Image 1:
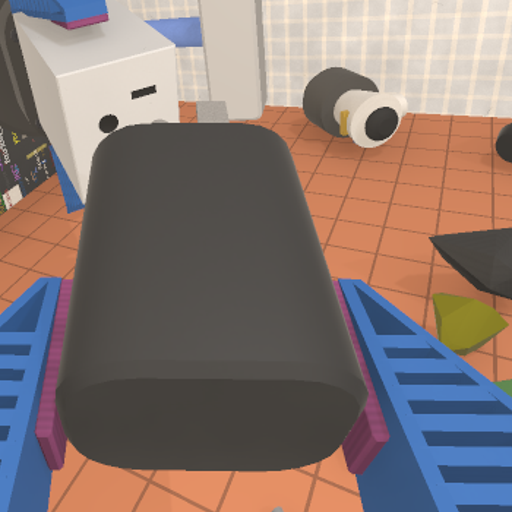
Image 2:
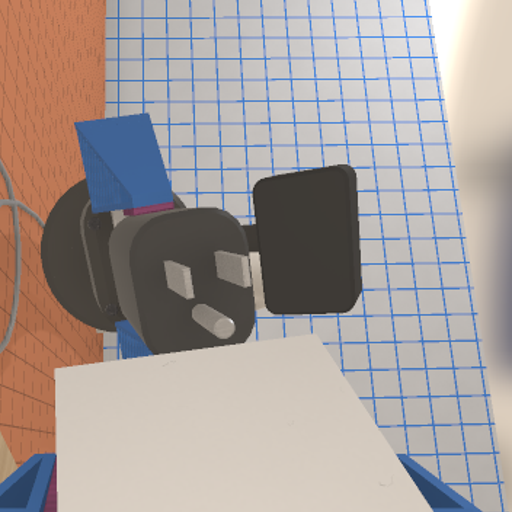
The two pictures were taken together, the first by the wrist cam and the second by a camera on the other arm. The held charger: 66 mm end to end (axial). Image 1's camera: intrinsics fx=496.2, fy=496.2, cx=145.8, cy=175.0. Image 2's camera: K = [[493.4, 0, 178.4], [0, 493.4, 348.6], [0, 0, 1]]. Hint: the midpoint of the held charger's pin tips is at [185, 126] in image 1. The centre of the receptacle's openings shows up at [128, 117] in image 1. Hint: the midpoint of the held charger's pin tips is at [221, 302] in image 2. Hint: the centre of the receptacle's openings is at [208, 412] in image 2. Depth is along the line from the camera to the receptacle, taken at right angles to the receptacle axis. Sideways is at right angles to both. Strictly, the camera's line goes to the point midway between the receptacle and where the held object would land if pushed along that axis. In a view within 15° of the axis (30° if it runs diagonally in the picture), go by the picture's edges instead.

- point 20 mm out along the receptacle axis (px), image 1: [159, 154]
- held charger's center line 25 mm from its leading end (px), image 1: [191, 203]
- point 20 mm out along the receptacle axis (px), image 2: [184, 340]
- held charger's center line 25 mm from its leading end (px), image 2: [190, 286]
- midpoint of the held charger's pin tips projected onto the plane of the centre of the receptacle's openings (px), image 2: [260, 384]
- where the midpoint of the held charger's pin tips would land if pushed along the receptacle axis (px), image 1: [142, 83]

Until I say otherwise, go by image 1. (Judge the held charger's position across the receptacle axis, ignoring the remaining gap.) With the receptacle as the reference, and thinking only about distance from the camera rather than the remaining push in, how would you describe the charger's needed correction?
Further from the camera

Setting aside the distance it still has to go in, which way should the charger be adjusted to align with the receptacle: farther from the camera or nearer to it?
Farther

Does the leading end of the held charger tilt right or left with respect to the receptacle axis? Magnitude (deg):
23° right

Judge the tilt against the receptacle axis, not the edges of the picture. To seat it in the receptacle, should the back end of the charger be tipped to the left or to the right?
right

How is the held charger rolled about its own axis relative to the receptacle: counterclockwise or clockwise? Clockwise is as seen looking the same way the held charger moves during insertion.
clockwise

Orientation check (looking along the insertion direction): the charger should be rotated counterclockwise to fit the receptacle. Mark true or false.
True

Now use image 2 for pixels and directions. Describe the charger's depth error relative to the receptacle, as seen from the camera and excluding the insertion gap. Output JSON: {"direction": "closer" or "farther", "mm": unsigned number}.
{"direction": "closer", "mm": 2}
